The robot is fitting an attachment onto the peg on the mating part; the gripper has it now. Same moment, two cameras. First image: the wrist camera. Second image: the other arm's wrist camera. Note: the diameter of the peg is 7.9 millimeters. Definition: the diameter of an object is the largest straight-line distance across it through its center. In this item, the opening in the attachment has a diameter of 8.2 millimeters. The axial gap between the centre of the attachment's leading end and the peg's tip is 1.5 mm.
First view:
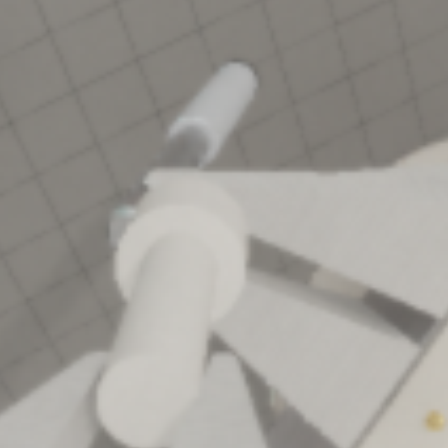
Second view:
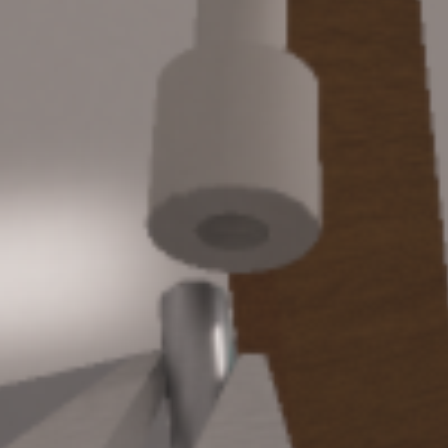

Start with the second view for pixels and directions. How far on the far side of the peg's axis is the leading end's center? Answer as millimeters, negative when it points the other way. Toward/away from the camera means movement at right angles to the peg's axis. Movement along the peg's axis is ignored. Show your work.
The second view: leading end at [232, 232], peg at [192, 293]
The first view: leading end at [188, 234], peg at [126, 232]
Let g be the gap along the axis, d the offset away from the second view's camera, and s the offset to the right in the second view
s ≈ 5.2 mm
In the second view it looks 6.2 mm out along the axis: 0.85 g - 0.53 d + 0.01 s = 6.2
In the first view it looks 8.3 mm across the axis (right is positive): -0.99 d - 0.16 s = 8.3
Solving: g = 1.5 mm, d = -9.2 mm
Answer: -9.2
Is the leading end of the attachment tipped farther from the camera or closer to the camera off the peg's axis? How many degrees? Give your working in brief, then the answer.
Leading end at [232, 232]
30 mm back along its center line: [241, 18]
If it were straight, that would be at [212, 32]
The difference has a component of 13.0 px closer to the camera
At about 5.59 px/mm, that's 13.0 / 5.59 = 2.3 mm
Its rear end leans asin(2.3 / 30) = 4° that way, so its leading end points farther from the camera
Answer: farther, 4°
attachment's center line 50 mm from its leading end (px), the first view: [162, 338]
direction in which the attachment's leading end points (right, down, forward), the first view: [-0.14, -0.20, 0.97]
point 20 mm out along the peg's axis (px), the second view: [180, 155]
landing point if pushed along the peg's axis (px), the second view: [234, 243]
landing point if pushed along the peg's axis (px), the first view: [190, 232]
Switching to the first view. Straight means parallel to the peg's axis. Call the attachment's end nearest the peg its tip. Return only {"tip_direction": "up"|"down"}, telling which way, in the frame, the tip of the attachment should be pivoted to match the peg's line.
{"tip_direction": "up"}
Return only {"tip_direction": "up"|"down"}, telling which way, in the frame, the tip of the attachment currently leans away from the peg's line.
{"tip_direction": "down"}
